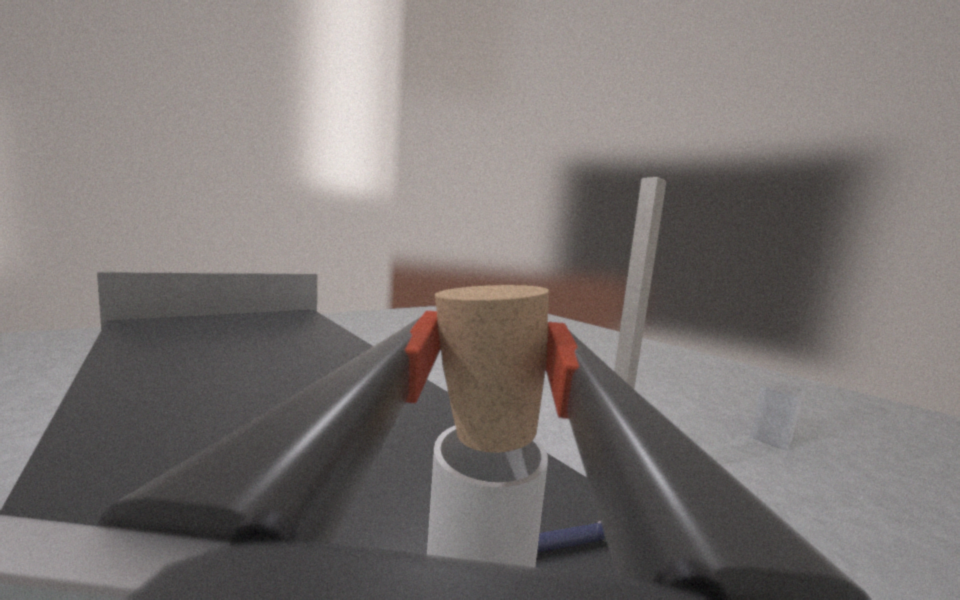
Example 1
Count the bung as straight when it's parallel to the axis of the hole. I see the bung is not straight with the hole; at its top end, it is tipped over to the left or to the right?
It is tipped to the left.
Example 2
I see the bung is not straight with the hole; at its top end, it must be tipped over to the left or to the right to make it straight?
It must be tipped to the right.
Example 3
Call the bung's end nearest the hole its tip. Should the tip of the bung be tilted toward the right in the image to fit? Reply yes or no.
no
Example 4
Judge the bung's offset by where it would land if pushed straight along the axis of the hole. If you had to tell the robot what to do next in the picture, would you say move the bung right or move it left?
I'd say move it left.
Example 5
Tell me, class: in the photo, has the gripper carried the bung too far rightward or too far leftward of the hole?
It has carried it too far rightward.
